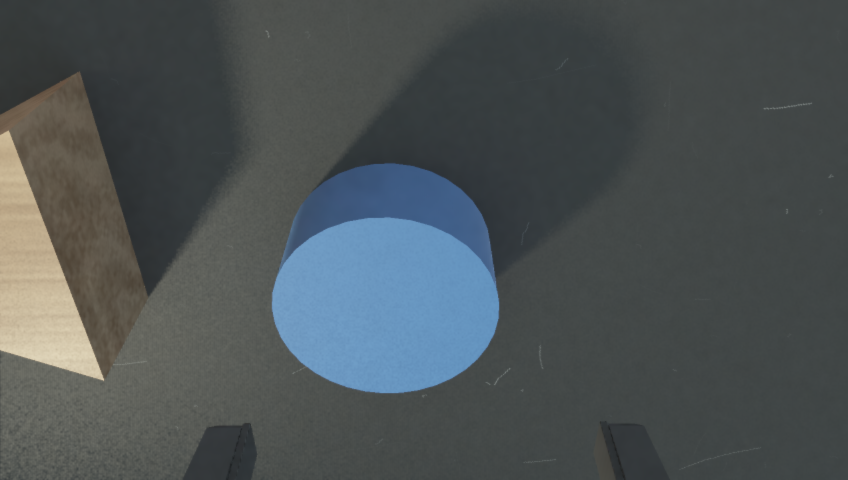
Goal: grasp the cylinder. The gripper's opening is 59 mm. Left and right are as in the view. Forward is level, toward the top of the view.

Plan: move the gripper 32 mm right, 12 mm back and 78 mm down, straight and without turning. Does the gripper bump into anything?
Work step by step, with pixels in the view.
Path of the gripper's tip: (425, 437) to (539, 242)
Height above the table: 97 mm to 19 mm
After 75 mm, a finger hits the cylinder at (417, 247).
Answer: Yes

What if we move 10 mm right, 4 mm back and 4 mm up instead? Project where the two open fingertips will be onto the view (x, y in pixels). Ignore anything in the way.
(308, 472) and (654, 470)

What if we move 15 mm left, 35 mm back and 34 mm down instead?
(242, 422) and (484, 420)

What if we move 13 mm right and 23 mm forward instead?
(316, 340) and (699, 338)

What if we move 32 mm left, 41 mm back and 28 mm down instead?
(168, 459) and (414, 457)
